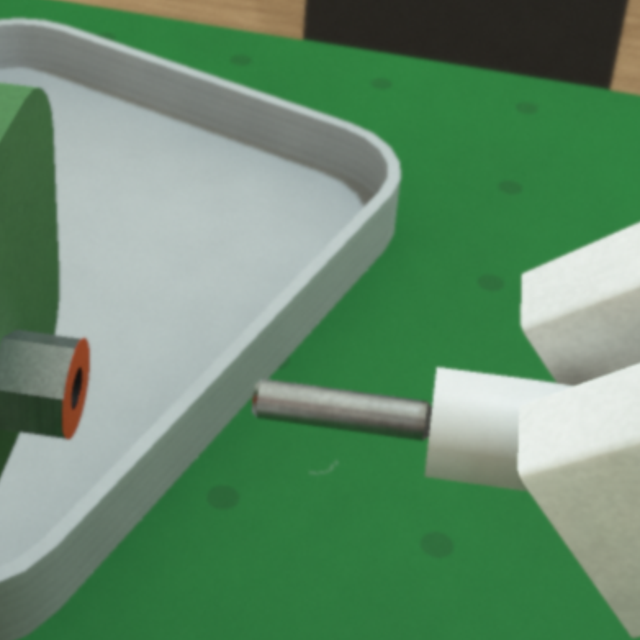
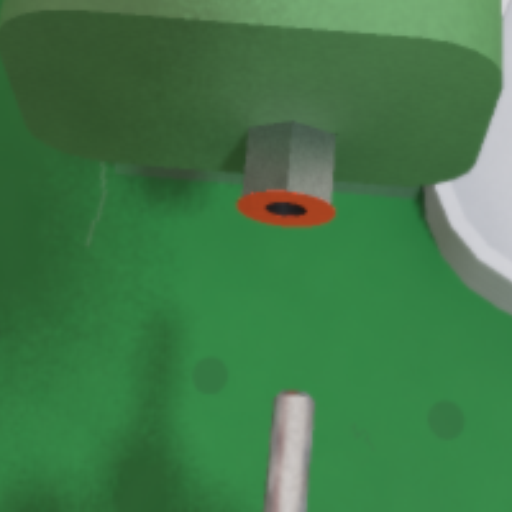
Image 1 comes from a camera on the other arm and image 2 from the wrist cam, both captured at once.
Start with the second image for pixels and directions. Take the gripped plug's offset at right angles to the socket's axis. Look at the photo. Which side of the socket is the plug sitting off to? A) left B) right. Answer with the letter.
B
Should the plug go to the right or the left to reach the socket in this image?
The left
